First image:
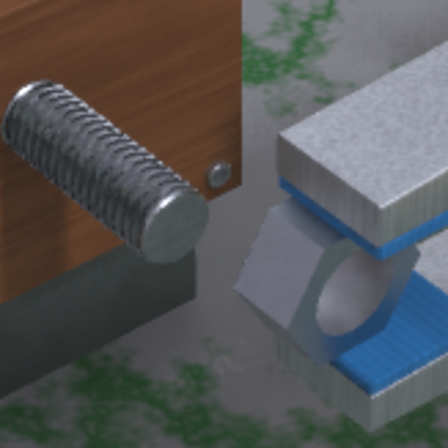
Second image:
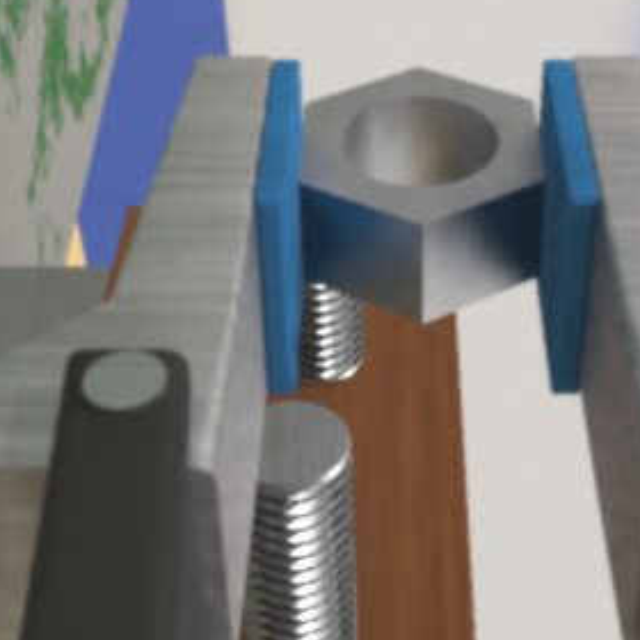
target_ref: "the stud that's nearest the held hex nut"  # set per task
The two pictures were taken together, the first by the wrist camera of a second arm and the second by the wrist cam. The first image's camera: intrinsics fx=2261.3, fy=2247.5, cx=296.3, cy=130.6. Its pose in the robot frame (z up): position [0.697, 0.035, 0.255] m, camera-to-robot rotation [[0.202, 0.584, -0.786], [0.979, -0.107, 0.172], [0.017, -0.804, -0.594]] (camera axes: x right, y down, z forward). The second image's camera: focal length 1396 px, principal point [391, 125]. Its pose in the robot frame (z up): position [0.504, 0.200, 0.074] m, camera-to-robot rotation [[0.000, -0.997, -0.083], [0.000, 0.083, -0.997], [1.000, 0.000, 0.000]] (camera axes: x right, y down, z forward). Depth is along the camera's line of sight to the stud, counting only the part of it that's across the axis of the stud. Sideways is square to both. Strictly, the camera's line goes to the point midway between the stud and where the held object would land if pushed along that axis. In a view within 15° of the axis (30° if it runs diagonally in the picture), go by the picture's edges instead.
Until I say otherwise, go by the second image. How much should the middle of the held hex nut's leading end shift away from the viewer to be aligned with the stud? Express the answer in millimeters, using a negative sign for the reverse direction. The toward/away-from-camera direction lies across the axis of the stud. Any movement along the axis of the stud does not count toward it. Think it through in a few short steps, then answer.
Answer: The second image: leading end at [420, 237], stud at [290, 441]
The first image: leading end at [300, 249], stud at [176, 229]
Let g be the gap along the axis, d the offset away from the second image's camera, and s the offset to the right in the second image
s ≈ 12.0 mm
In the second image it looks 16.1 mm out along the axis: 0.7 g + 0.72 d - 0.05 s = 16.1
In the first image it looks 13.6 mm out along the axis: 0.78 g - 0.35 d - 0.51 s = 13.6
Solving: g = 24.8 mm, d = -1.0 mm
So: 1.0
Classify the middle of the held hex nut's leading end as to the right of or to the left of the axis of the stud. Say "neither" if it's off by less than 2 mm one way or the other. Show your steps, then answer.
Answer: Leading end at [420, 237], stud at [290, 441]
Gap along the axis ≈ 24.8 mm
Pushed straight on, it lands at [417, 445]
Its miss has a component of 126.9 px to the right
Scale that way ≈ 10.55 px/mm
Offset = 126.9 / 10.55 = 12.0 mm
So: Right
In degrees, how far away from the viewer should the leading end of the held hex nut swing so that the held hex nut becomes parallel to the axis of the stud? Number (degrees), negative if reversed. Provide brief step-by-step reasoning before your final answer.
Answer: If it were straight, the held hex nut would be seen about 52° from end-on
It's seen about 51° from end-on
Its back end leans 52 - 51 = 1° toward the viewer, so its leading end points away from the viewer
So: -1
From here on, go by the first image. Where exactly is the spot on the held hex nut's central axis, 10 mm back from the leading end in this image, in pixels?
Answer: [354, 290]
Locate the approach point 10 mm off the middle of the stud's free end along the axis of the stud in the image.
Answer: [223, 265]
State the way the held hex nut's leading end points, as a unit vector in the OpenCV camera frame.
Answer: [-0.66, -0.47, 0.59]
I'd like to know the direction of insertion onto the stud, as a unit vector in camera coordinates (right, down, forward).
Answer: [-0.64, -0.46, 0.61]
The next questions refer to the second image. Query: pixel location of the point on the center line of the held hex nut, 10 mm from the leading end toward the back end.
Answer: [420, 141]
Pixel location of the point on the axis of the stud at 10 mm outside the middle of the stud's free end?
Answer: [286, 363]
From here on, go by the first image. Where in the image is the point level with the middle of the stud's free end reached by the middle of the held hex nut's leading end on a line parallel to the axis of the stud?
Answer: [178, 156]
